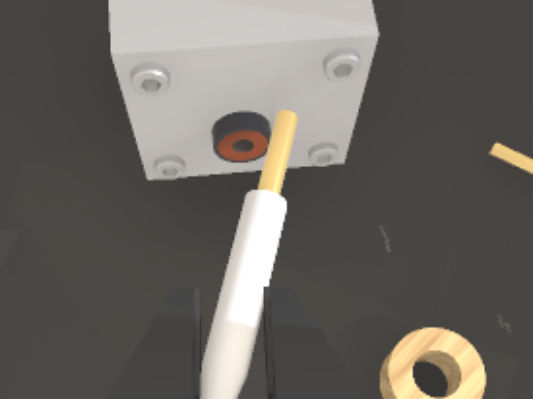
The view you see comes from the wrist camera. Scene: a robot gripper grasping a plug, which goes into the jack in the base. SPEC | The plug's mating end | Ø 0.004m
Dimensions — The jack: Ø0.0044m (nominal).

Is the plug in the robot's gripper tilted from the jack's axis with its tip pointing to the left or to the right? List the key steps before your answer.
Tip at (288, 114)
50 mm back along its center line: (222, 378)
If it were straight, that would be at (327, 383)
The difference has a component of 103.9 px to the left
At about 6.36 px/mm, that's 103.9 / 6.36 = 16.3 mm
Its tail end leans asin(16.3 / 50) = 19° that way, so its tip points to the right
So: Right
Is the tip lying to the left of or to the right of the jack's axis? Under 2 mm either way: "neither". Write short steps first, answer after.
Tip at (288, 114), jack at (243, 146)
Gap along the axis ≈ 1.5 mm
Pushed straight in, it lands at (286, 107)
Its miss has a component of 48.5 px to the right
Scale that way ≈ 5.28 px/mm
Offset = 48.5 / 5.28 = 9.2 mm
So: Right
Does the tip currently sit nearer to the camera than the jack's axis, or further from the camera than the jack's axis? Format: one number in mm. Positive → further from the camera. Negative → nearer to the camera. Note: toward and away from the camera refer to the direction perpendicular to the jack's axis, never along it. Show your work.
Tip at (288, 114), jack at (243, 146)
Gap along the axis ≈ 1.5 mm
Pushed straight in, it lands at (286, 107)
Its miss has a component of 31.7 px nearer to the camera
Scale that way ≈ 3.22 px/mm
Offset = 31.7 / 3.22 = 9.8 mm
So: -9.8
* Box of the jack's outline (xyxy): [232, 139, 253, 152]
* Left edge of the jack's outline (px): (232, 147)
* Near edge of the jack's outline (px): (241, 139)
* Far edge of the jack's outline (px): (244, 152)
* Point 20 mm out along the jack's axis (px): (254, 237)
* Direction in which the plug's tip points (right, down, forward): [0.22, -0.93, 0.28]
